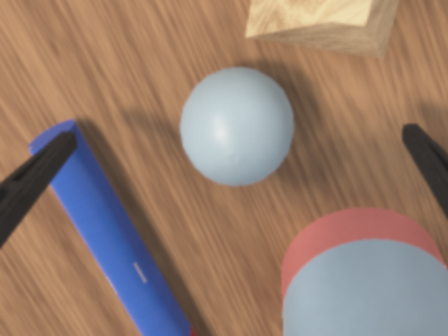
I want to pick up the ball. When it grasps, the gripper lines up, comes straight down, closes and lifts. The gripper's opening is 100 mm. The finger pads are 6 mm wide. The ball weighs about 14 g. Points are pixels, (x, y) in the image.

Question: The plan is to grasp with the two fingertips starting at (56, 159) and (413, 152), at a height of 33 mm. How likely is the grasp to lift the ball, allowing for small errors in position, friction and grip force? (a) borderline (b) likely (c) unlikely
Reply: c
